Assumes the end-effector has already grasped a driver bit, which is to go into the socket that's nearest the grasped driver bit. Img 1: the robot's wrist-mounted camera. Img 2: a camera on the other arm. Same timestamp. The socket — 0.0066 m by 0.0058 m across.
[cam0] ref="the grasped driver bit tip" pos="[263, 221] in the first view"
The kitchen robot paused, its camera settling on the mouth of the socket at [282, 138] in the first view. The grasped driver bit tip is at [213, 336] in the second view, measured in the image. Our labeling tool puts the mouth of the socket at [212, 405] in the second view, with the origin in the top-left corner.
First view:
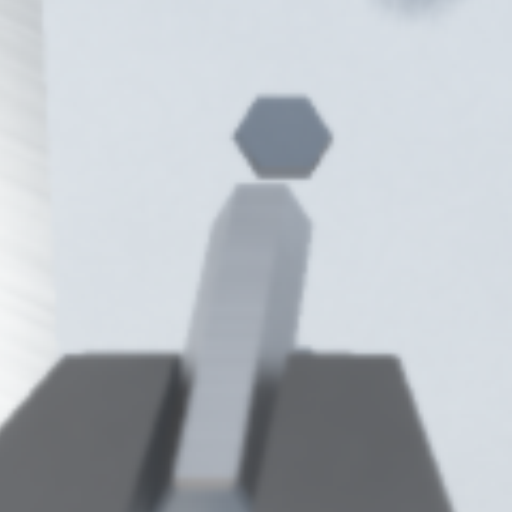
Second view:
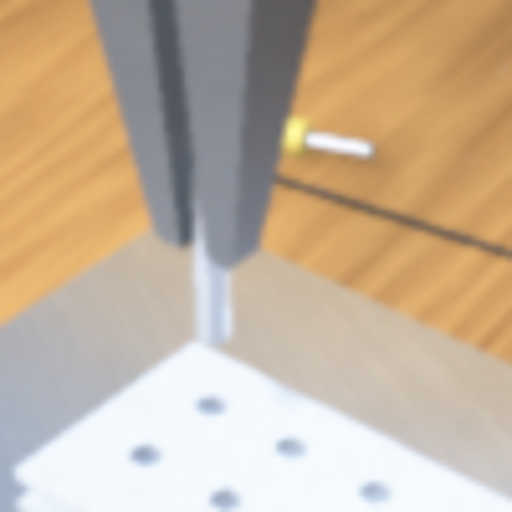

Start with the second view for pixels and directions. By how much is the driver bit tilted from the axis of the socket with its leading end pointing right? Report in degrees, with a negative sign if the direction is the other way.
0
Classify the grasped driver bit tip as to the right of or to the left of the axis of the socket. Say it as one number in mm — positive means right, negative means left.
0.7
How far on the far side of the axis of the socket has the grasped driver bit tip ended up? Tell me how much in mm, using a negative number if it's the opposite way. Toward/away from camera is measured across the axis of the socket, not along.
0.7
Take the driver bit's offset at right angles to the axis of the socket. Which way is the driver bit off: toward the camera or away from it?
Away from the camera, 0.7 mm.
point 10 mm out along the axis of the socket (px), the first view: [270, 201]
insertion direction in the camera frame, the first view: [0.00, -0.30, 0.96]
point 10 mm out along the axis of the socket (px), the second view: [210, 362]
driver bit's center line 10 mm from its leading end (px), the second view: [212, 290]
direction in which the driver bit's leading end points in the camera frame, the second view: [0.02, 0.74, 0.68]
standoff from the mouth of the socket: 15.1 mm
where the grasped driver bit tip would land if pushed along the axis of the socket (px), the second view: [215, 403]
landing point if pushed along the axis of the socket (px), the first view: [282, 123]
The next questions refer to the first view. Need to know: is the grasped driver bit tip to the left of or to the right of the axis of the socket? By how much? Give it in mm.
0.2 mm left
